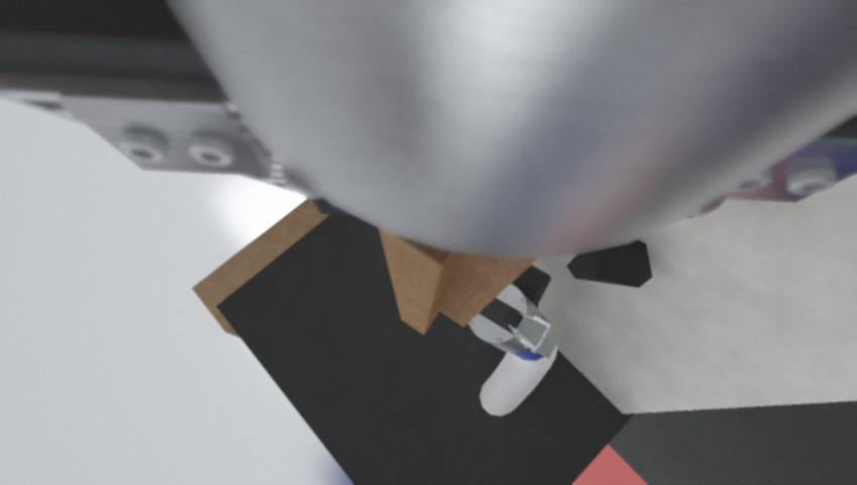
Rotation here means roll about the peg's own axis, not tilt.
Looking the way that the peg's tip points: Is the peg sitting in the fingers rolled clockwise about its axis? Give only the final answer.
yes
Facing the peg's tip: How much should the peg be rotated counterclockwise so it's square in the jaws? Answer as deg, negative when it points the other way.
-31.4
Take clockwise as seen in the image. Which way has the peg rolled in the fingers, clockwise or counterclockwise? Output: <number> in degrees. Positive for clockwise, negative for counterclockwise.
31.4
